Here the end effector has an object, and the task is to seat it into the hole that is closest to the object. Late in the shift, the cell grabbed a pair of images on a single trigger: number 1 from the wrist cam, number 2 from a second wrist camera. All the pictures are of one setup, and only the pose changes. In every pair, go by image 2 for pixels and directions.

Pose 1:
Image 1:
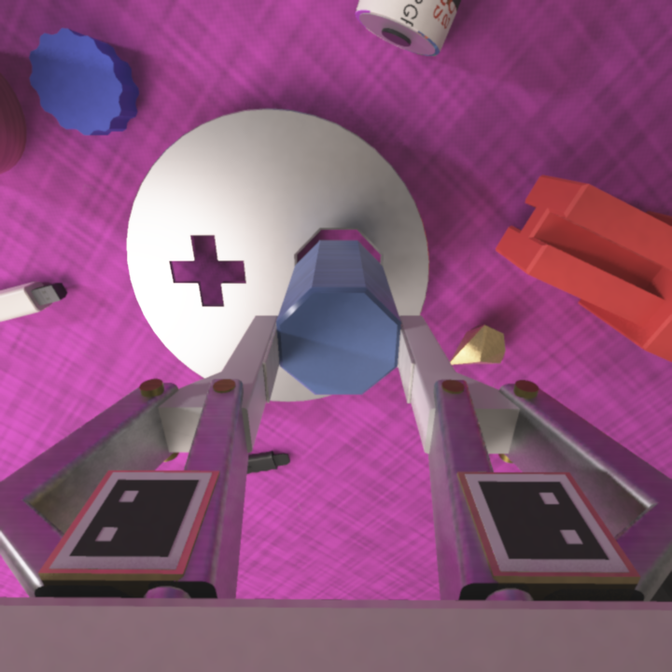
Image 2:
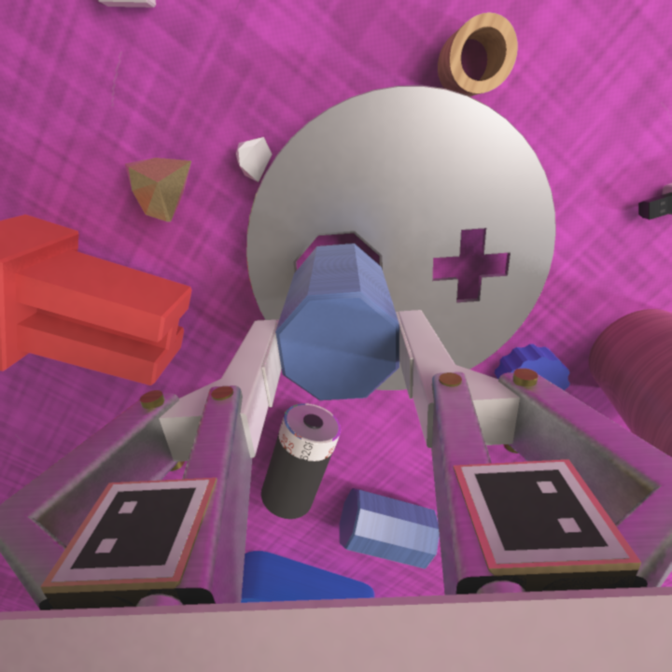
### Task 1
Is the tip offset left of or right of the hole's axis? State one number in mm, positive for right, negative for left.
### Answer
0
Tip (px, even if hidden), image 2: (338, 286)
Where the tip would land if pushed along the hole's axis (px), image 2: (338, 276)

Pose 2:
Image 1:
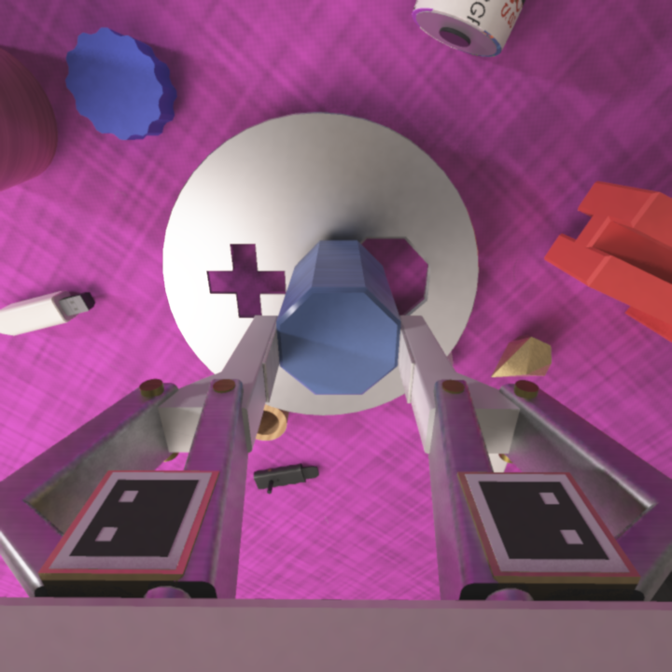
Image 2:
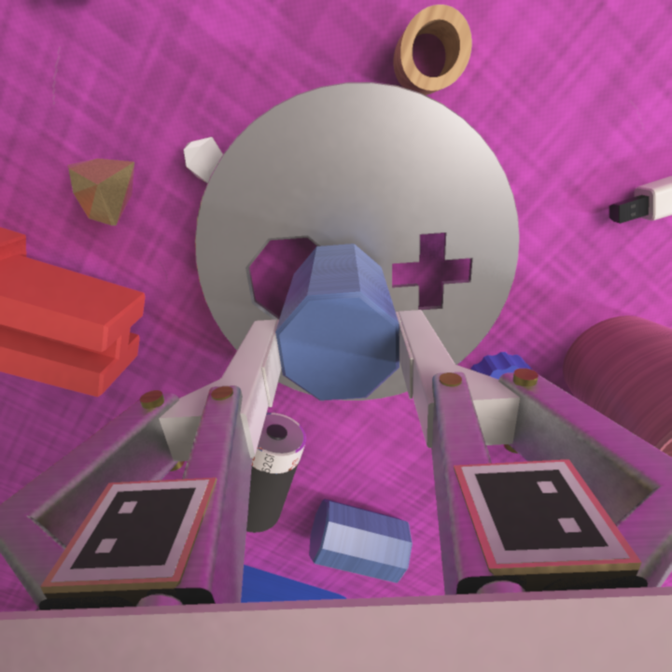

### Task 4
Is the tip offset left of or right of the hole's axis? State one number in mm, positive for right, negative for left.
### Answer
19
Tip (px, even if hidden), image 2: (338, 286)
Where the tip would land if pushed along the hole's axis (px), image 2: (338, 283)

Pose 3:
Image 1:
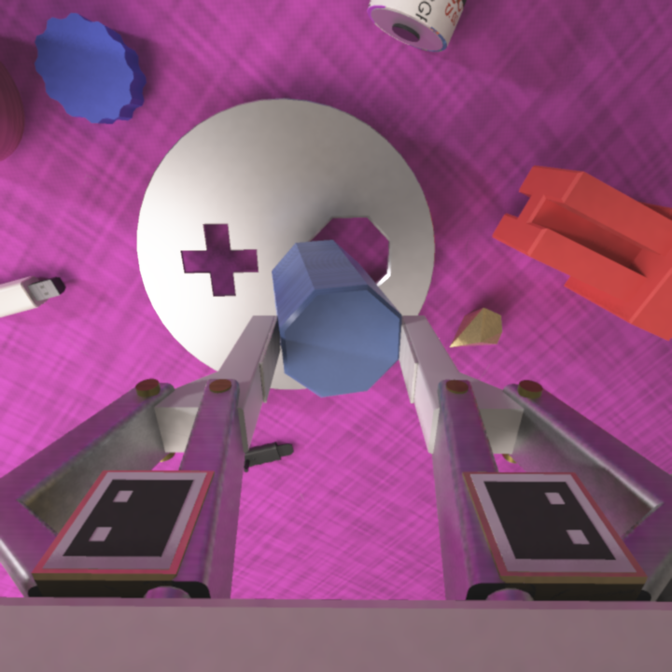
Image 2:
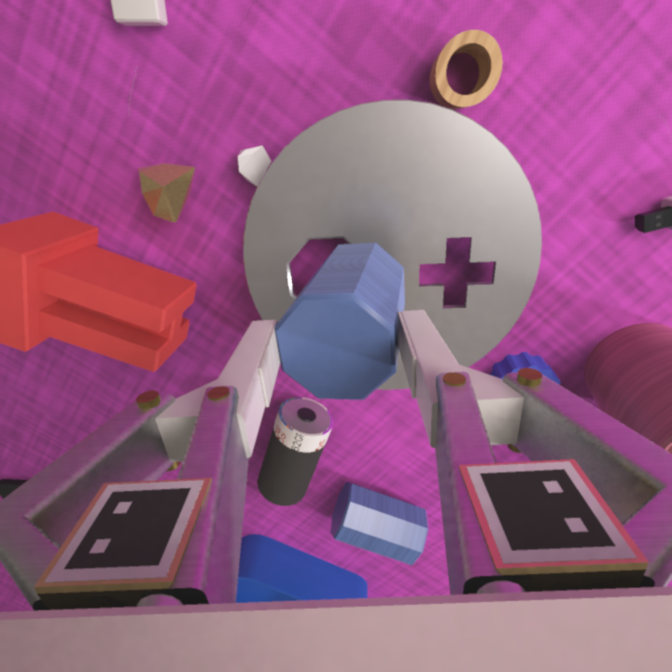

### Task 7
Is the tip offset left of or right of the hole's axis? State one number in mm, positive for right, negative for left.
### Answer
14
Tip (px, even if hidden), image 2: (361, 285)
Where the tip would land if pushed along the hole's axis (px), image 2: (363, 269)

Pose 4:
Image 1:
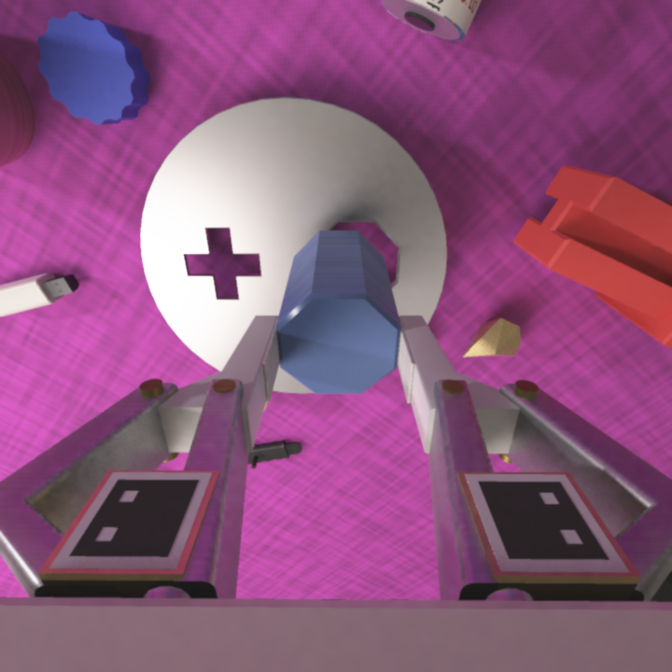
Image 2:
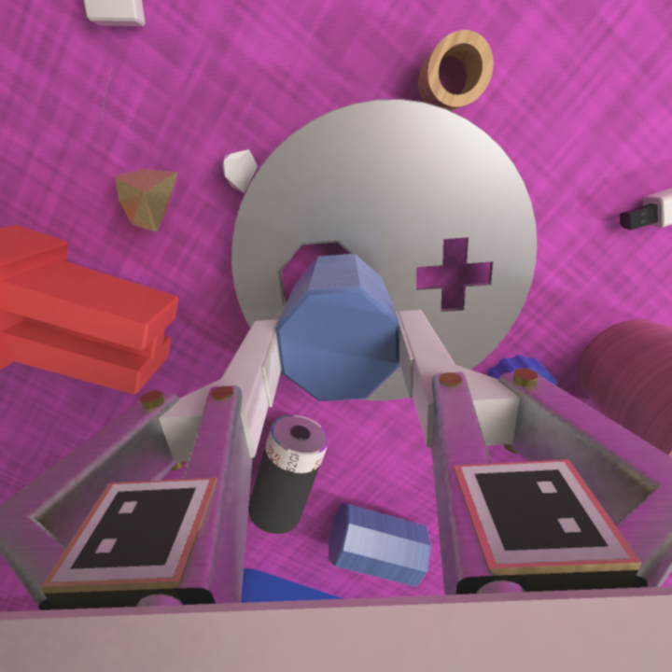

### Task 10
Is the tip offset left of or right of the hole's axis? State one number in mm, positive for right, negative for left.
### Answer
7
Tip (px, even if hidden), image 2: (339, 296)
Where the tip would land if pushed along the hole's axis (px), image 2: (339, 287)

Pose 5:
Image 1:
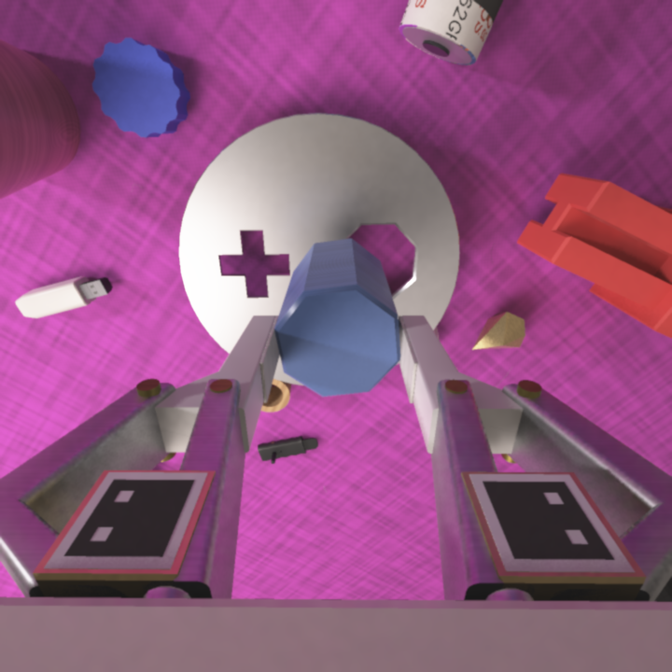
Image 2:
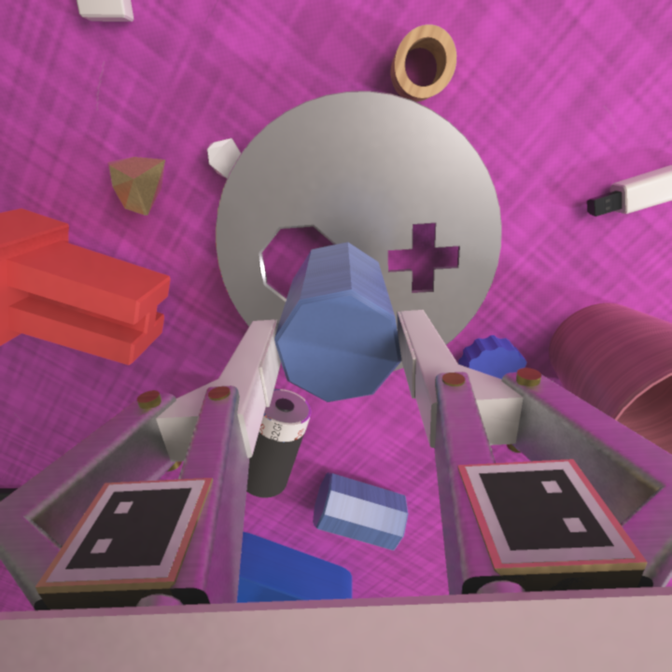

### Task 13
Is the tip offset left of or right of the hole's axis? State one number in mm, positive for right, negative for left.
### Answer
18
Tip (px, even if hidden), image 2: (338, 286)
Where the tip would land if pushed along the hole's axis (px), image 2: (340, 266)

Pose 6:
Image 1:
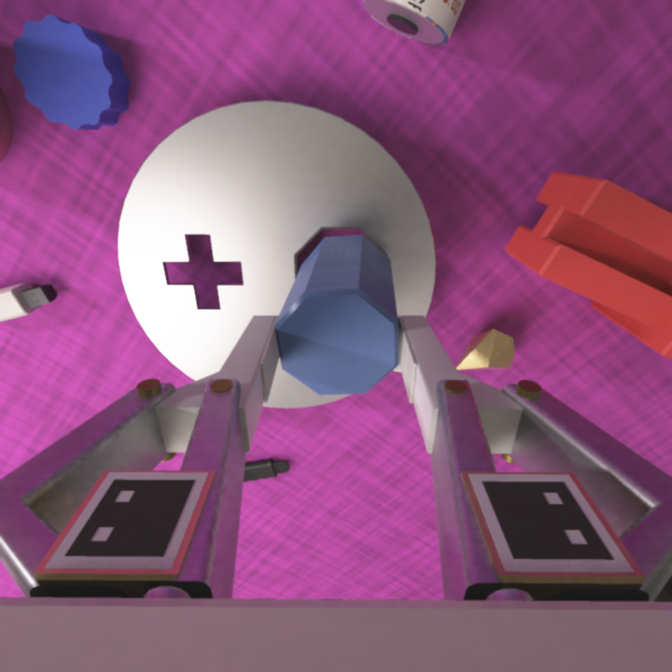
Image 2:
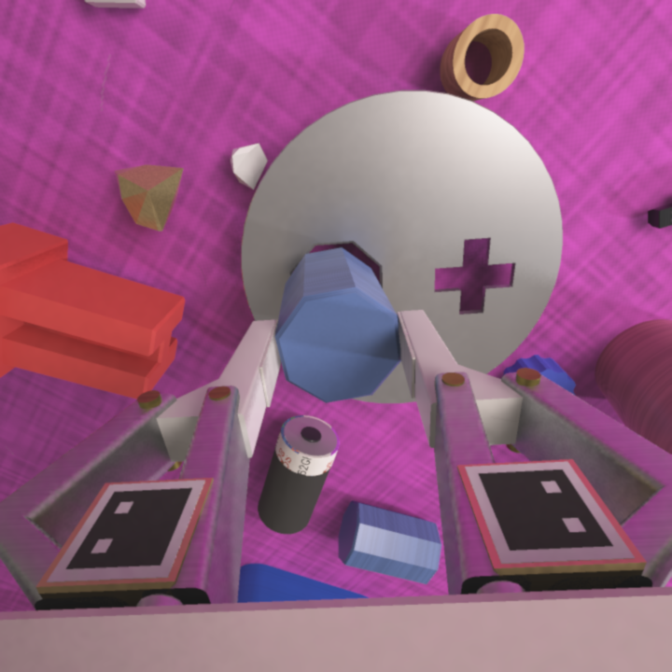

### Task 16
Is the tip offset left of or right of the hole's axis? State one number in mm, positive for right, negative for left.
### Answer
-3
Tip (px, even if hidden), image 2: (330, 291)
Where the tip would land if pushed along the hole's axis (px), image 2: (331, 287)
